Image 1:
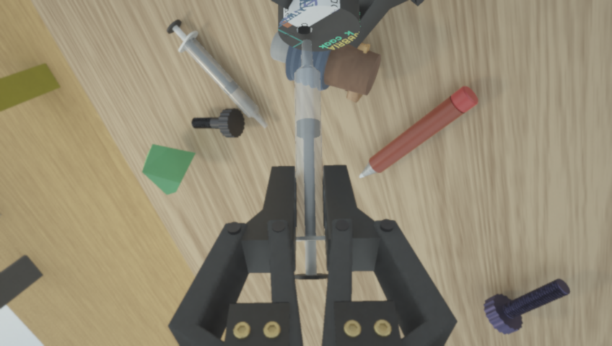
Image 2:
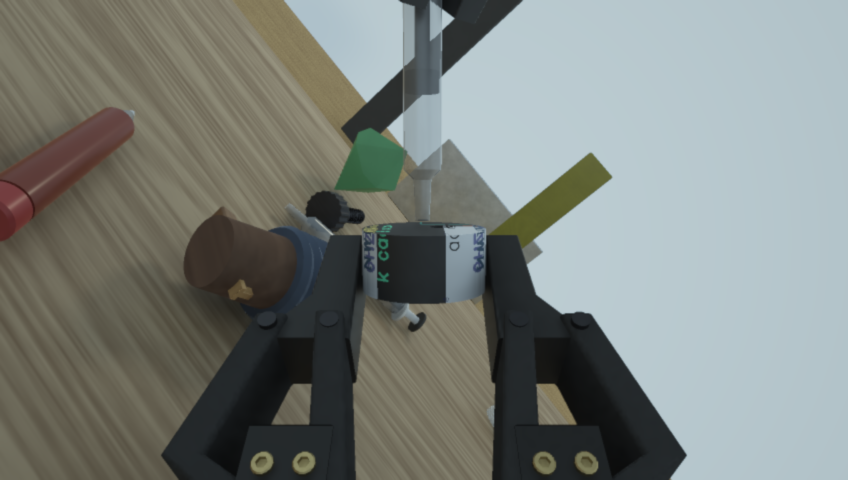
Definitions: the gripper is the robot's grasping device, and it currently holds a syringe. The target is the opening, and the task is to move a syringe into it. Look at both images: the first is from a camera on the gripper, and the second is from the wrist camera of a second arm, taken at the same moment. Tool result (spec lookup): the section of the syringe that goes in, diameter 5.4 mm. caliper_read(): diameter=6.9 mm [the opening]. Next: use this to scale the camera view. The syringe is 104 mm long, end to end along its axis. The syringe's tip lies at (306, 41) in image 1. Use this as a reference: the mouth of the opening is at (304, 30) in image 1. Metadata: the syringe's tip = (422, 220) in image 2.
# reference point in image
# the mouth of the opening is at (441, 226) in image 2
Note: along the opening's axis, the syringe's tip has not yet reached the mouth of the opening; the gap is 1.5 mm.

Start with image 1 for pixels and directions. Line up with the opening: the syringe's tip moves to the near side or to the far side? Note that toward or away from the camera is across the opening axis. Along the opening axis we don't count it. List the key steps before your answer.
Image 1: tip at (306, 41), opening at (304, 30)
Image 2: tip at (422, 220), opening at (441, 226)
Let g be the gap along the axis, d the offset away from image 1's camera, and s the offset to the right in image 1
s ≈ 0.9 mm
In image 1 it looks 5.1 mm out along the axis: 0.85 g + 0.52 d = 5.1
In image 2 it looks -5.9 mm across the axis (right is positive): -0.73 d - 0.68 s = -5.9
Solving: g = 1.6 mm, d = 7.2 mm
=> near side

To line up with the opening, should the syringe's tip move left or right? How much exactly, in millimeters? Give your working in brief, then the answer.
Tip at (306, 41), opening at (304, 30)
Gap along the axis ≈ 1.5 mm
Pushed straight in, it lands at (306, 38)
Its miss has a component of 2.1 px right
Scale that way ≈ 2.25 px/mm
Offset = 2.1 / 2.25 = 0.9 mm
=> left, 0.9 mm
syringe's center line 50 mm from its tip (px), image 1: (308, 148)
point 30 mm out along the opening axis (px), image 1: (305, 95)
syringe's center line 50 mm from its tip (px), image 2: (422, 50)
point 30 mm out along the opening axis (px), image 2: (442, 124)
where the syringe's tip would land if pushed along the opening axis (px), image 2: (422, 225)
